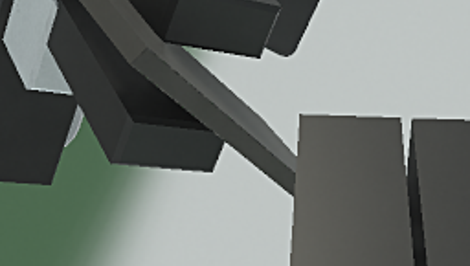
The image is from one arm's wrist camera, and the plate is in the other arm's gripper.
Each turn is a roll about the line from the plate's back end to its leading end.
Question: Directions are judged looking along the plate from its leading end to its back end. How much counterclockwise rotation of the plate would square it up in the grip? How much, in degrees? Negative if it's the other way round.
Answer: +29
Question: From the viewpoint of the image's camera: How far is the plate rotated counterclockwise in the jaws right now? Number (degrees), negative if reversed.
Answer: -29
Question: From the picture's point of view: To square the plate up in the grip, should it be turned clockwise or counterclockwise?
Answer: counterclockwise
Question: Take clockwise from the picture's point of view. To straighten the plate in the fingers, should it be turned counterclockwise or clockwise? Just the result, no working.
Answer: counterclockwise
